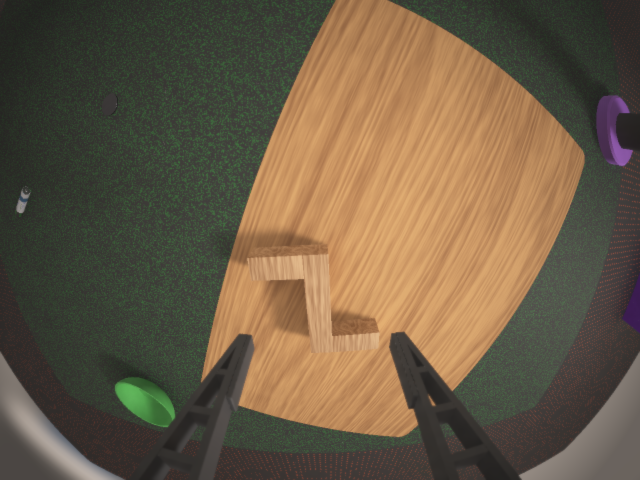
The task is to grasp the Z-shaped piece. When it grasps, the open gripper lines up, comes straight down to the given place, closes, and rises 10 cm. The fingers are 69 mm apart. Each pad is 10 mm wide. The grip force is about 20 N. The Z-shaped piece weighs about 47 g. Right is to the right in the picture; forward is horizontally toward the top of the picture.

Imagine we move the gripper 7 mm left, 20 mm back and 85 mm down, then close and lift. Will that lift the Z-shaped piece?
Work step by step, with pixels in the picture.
Open fingertips: (270, 293) and (355, 292)
Their height above the table: 16 mm
Way in: clear.
The fingers overlap it by 7 mm from their tips.
Width at the pads: 19 mm
Once gripped, the pads press on it head-on.
Weight: about 47 g
Center of mass: (318, 302), 11 mm horizontally from the middle of where it's gripped
The pads can hold that.
Answer: Yes

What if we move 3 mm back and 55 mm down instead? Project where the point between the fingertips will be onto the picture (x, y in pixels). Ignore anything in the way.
(321, 293)

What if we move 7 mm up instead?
(321, 352)
